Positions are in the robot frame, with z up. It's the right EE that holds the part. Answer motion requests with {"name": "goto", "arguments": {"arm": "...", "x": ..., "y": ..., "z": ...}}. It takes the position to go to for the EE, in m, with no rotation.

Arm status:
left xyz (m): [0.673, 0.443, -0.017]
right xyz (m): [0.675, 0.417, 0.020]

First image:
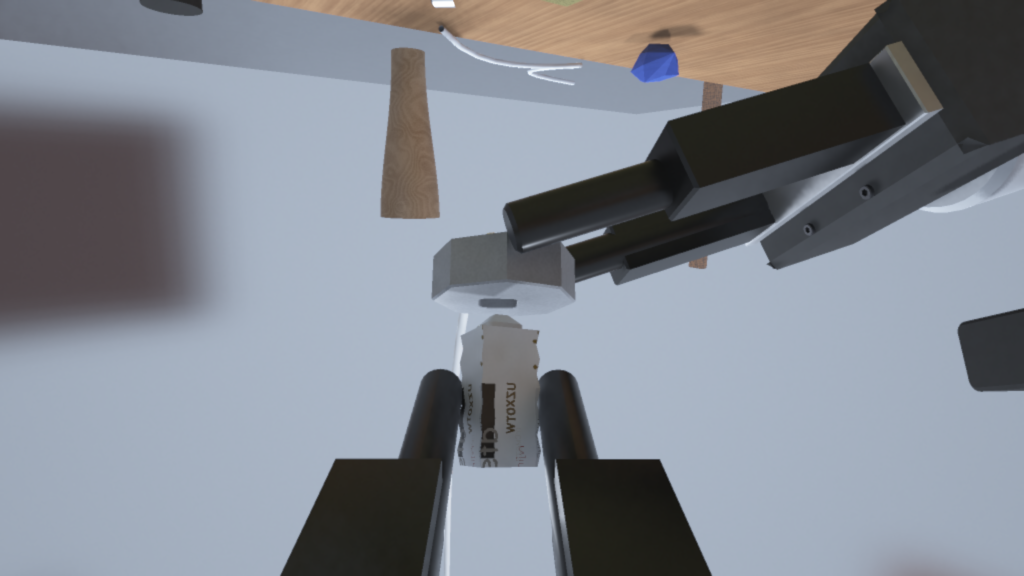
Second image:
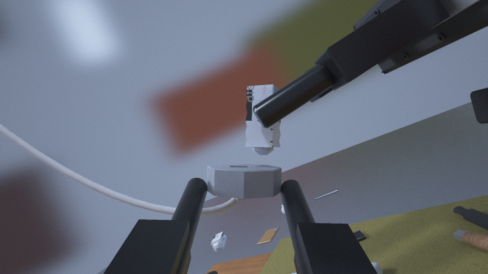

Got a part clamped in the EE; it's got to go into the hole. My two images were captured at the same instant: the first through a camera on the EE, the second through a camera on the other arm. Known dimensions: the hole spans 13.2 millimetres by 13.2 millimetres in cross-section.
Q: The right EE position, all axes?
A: [0.675, 0.417, 0.020]
